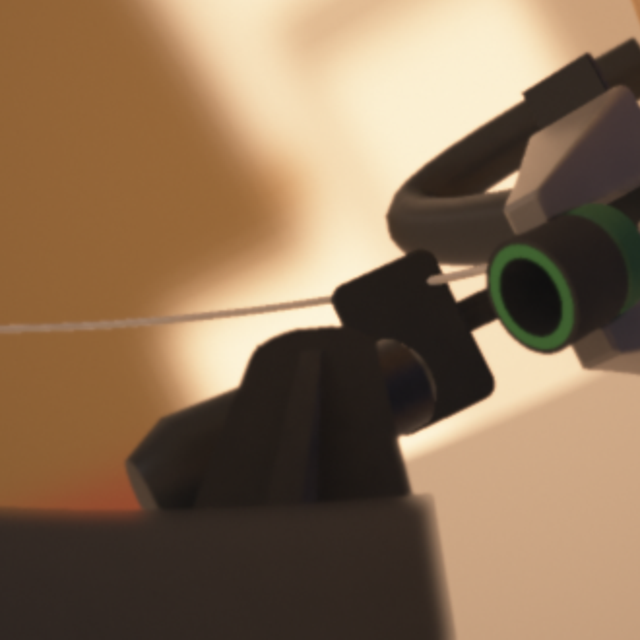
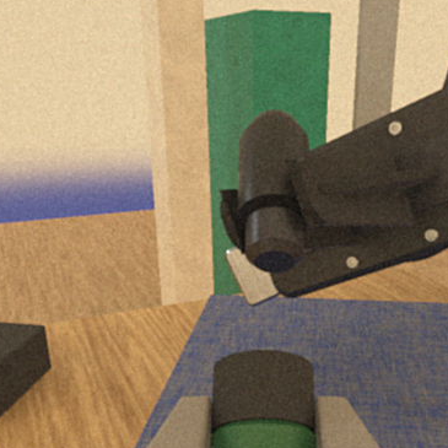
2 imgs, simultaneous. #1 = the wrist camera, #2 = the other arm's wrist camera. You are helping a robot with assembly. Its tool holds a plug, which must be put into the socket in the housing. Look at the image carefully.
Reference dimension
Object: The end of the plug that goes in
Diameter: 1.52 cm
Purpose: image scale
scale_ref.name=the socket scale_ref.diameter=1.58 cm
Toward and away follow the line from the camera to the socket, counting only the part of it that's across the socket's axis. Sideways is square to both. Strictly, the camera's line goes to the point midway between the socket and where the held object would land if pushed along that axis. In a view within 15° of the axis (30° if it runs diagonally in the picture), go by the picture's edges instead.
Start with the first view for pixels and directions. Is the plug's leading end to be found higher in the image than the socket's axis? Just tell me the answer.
no
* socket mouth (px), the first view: [530, 297]
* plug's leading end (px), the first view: [413, 376]
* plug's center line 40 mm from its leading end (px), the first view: [192, 482]
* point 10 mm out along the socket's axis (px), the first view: [491, 317]
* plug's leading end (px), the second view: [274, 262]
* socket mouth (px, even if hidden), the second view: [263, 370]
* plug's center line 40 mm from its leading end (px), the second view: [274, 145]
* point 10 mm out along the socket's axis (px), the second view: [263, 331]
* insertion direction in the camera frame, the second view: [0.00, 0.88, -0.48]
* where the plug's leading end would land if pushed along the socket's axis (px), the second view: [275, 369]
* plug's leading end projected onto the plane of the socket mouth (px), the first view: [536, 311]

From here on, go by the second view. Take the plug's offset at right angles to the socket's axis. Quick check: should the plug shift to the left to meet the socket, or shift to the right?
It should shift to the left.

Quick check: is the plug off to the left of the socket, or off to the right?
It's off to the right.
